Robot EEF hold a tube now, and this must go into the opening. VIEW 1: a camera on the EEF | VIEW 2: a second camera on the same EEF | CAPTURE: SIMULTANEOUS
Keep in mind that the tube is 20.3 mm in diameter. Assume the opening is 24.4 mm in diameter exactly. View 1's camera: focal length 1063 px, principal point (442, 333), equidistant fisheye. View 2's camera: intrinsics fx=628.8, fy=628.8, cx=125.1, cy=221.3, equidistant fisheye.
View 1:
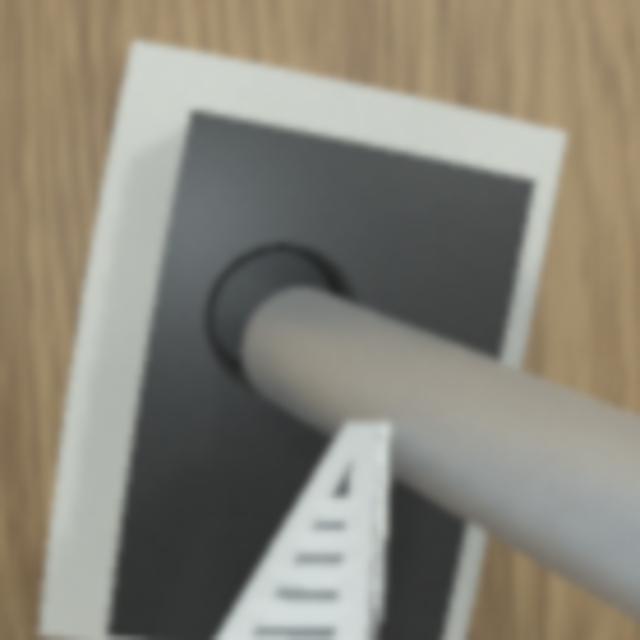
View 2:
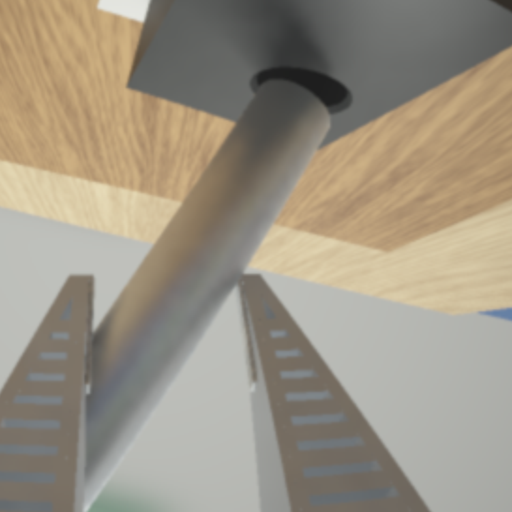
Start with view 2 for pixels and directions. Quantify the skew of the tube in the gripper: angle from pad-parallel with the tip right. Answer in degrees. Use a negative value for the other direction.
34
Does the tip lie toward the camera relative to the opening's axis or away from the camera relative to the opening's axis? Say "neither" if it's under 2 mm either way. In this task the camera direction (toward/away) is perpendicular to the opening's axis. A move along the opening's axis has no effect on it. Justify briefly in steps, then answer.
Tip at (294, 108), opening at (300, 92)
Gap along the axis ≈ 6.8 mm
Pushed straight in, it lands at (297, 85)
Its miss has a component of 6.9 px toward the camera
Scale that way ≈ 1.68 px/mm
Offset = 6.9 / 1.68 = 4.1 mm
=> Toward
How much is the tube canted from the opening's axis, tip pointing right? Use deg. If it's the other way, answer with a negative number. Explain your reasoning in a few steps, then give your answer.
Tip at (294, 108)
50 mm back along its center line: (191, 270)
If it were straight, that would be at (256, 304)
The difference has a component of 68.4 px left
At about 4.39 px/mm, that's 68.4 / 4.39 = 15.6 mm
Its back end leans asin(15.6 / 50) = 18° that way, so its tip points right
=> 18
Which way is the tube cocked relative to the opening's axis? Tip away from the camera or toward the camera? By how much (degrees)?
11° away
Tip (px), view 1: (297, 346)
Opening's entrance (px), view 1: (282, 320)
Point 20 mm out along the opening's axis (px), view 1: (294, 332)
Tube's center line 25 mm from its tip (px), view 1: (370, 382)
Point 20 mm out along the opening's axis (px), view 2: (288, 163)
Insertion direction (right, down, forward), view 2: [0.24, -0.95, 0.19]
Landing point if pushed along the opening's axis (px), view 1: (293, 341)
